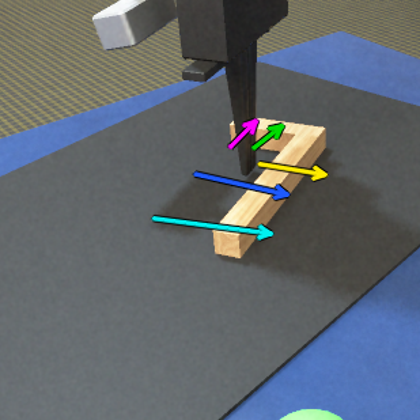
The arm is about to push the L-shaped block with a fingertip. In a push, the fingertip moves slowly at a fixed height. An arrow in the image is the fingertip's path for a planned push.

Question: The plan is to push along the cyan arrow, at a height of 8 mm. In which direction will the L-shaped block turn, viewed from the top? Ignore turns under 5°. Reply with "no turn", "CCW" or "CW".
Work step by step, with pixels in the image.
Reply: The push goes from [154, 218] to [270, 233].
In the image, it goes mostly right.
The center of mass is at [273, 169].
The push's line passes below the center of mass.
Pushing right, below the center of mass, turns it counterclockwise.
Answer: CCW
